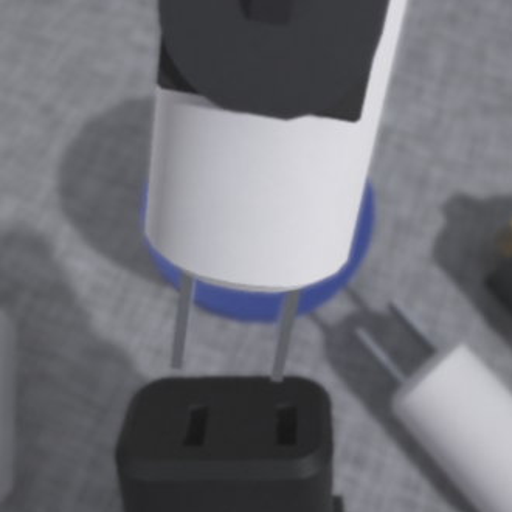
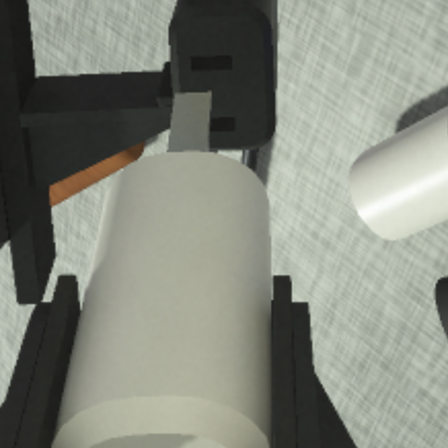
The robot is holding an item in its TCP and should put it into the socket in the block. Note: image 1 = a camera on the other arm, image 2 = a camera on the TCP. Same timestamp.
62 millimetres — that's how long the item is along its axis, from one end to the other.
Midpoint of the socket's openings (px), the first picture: x=241, y=424
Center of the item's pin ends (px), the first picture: x=228, y=360
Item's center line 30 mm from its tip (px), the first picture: x=261, y=151
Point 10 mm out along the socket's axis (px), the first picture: x=238, y=368
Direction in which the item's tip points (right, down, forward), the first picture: [-0.17, 0.90, 0.40]
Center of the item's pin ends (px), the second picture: x=196, y=124
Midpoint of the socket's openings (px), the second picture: x=213, y=94
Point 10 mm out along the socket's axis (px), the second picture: x=208, y=121
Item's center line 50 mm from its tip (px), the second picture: x=170, y=391
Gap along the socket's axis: 12.9 mm
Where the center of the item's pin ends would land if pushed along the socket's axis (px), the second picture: x=203, y=89
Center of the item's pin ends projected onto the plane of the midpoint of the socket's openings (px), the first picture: x=232, y=434
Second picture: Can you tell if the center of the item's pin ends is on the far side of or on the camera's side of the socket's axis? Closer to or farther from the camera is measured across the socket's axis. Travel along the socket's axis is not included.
Camera's side
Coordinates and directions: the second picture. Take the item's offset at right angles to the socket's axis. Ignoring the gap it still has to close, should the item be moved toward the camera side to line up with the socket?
No
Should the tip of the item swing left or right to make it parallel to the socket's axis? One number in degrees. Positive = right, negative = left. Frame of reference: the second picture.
3
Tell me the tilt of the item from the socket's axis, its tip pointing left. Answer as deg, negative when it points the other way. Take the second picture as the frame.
3
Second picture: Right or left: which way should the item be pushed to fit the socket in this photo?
It should be pushed to the right.
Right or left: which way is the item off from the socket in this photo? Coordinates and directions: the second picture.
It's off to the left.
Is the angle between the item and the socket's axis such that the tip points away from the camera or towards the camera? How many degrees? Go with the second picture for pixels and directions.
Towards, 9°
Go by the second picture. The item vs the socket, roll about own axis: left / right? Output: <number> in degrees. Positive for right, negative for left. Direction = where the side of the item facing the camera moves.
-1
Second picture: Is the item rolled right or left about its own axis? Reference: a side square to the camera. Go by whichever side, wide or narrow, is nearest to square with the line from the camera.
Left
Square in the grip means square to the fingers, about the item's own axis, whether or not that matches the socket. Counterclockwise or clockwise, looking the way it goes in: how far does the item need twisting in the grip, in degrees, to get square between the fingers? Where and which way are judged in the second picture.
clockwise, 4 degrees
